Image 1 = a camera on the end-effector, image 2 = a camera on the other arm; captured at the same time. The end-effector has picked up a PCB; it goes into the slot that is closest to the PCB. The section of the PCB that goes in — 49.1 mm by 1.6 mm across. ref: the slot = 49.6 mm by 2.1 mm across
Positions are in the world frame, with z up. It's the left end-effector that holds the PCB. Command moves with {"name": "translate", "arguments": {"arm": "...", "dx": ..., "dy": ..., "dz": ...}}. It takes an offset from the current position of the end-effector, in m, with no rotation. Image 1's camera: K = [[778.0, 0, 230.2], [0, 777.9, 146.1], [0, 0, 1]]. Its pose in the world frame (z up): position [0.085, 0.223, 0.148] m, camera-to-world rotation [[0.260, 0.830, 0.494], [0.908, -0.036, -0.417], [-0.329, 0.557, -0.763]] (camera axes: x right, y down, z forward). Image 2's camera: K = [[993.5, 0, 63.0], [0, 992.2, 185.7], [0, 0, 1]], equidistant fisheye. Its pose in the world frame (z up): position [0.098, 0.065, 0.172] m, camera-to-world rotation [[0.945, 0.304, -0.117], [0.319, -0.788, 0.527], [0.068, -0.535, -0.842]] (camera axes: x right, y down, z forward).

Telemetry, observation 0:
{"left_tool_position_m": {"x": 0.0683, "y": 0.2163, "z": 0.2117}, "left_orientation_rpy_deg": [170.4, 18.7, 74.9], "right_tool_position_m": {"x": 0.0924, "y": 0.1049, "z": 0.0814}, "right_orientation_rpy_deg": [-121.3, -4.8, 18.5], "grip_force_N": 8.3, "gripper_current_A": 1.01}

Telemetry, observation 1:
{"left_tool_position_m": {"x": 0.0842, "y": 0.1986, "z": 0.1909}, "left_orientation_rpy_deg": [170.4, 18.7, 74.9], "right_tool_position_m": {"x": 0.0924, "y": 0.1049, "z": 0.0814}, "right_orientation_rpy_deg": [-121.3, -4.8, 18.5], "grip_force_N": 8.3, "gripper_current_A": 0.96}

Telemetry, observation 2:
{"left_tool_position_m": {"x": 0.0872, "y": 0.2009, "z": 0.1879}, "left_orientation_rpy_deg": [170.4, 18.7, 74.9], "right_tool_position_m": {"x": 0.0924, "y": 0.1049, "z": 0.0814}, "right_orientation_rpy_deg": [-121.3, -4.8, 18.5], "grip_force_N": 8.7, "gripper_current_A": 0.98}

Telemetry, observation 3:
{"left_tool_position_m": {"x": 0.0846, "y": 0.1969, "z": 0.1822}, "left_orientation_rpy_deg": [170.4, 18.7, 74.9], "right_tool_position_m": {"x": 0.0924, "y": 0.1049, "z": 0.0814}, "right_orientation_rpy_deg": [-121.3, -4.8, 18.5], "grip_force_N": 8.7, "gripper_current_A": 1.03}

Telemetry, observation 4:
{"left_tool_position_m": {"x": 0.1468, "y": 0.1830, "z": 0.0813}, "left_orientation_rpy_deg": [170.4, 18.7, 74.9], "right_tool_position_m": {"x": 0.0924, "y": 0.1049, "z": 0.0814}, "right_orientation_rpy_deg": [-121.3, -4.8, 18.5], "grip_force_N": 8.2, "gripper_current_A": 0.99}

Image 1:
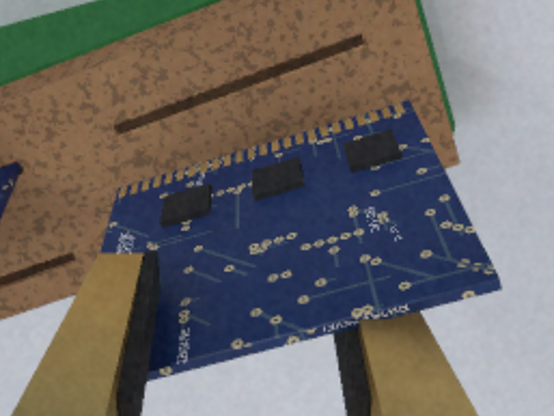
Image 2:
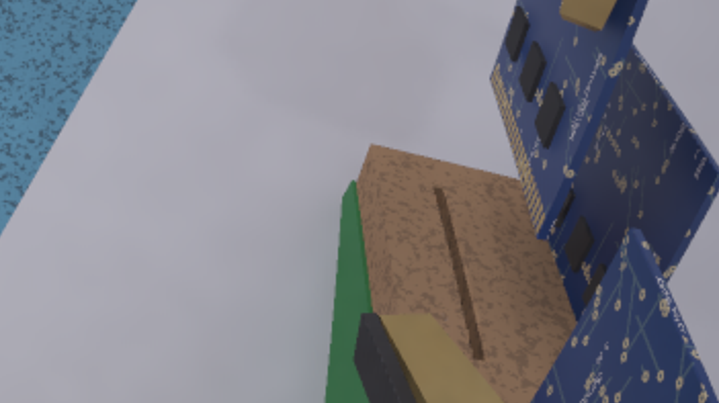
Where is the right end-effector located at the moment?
{"x": 0.0924, "y": 0.1049, "z": 0.0814}

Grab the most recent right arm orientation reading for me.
[-121.3, -4.8, 18.5]

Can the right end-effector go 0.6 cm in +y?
{"name": "translate", "arguments": {"arm": "right", "dx": 0.0000, "dy": 0.0060, "dz": 0.0000}}

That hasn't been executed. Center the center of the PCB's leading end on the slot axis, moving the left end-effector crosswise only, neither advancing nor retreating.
{"name": "translate", "arguments": {"arm": "left", "dx": -0.0018, "dy": -0.0024, "dz": 0.0009}}
